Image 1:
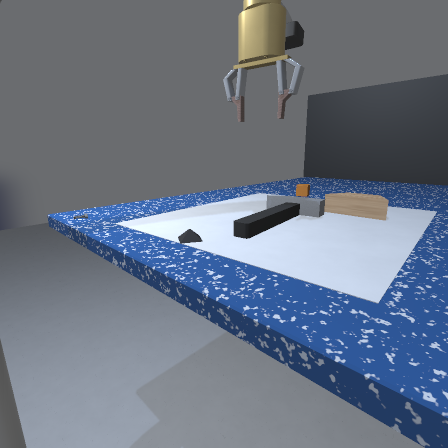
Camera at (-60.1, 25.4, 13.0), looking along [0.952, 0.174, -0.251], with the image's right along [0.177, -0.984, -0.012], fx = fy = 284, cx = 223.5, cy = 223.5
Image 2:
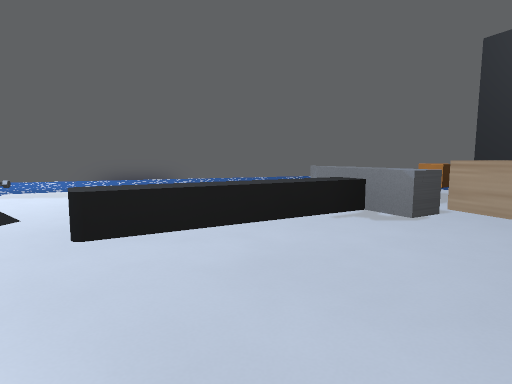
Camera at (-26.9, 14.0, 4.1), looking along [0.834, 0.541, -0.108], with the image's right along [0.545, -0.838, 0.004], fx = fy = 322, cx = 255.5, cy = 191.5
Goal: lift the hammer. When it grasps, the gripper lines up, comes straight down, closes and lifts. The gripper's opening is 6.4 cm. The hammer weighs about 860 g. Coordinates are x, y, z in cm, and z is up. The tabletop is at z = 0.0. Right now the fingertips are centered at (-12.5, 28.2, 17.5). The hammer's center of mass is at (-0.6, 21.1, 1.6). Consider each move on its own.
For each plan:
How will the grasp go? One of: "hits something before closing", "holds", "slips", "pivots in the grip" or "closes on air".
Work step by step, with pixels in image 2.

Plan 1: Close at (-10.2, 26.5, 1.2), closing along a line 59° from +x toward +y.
Open fingertips: (217, 195) and (255, 207)
Their height above the table: 1.2 cm
Way in: clear.
The fingers overlap it by 1.2 cm from their tips.
Width at the pads: 2.8 cm
Once gripped, the pads press on it head-on.
Weight: about 860 g
Center of mass: (359, 188), 11.1 cm horizontally from the middle of where it's gripped
That's more twist than the pads can resist.
Answer: pivots in the grip

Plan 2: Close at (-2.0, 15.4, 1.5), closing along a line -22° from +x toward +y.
Open fingertips: (412, 198) and (460, 192)
Their height above the table: 1.5 cm
Way in: a finger hits the trapezoidal wooden block at (475, 160).
Answer: hits something before closing
